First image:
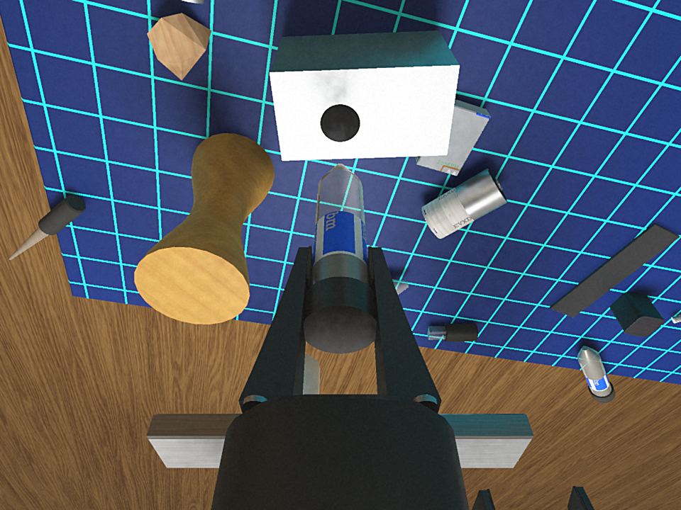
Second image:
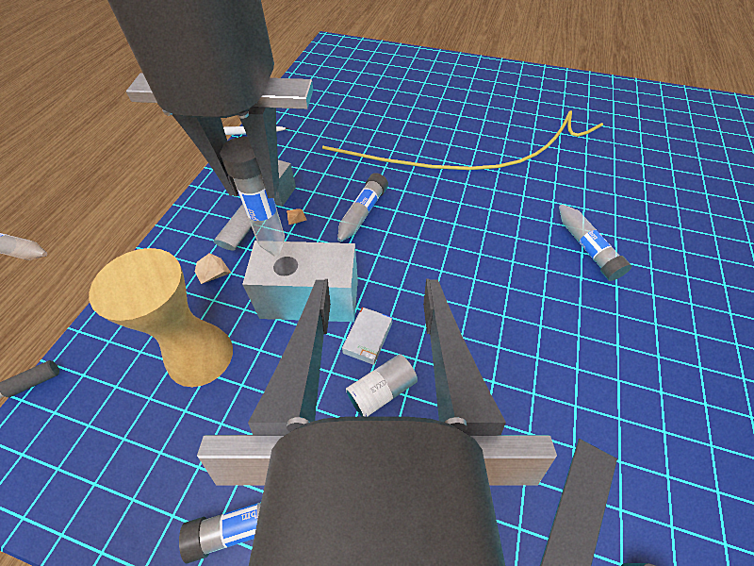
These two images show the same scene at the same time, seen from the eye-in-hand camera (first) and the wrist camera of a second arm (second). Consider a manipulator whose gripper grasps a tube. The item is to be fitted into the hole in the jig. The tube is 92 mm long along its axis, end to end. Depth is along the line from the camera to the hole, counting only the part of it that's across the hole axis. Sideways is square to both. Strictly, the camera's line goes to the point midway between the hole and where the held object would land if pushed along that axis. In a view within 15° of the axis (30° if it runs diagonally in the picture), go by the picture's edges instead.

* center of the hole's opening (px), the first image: x=340, y=123
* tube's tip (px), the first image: x=340, y=168
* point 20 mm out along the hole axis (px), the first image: x=340, y=143
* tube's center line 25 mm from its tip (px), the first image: x=340, y=199
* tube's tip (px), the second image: x=276, y=254
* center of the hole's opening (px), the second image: x=285, y=266
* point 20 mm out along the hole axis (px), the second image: x=280, y=250
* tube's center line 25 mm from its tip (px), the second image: x=268, y=231
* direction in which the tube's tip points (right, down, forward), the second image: [0.01, 0.57, 0.82]
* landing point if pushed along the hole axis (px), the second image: x=283, y=275
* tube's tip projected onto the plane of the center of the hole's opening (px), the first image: x=340, y=140
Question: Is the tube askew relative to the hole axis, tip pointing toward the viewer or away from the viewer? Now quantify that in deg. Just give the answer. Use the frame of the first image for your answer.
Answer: 0°
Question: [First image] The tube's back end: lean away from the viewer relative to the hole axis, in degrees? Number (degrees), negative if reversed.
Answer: 0
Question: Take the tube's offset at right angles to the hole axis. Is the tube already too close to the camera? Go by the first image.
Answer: No
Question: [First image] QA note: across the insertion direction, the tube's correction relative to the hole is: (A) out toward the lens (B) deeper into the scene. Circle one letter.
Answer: A
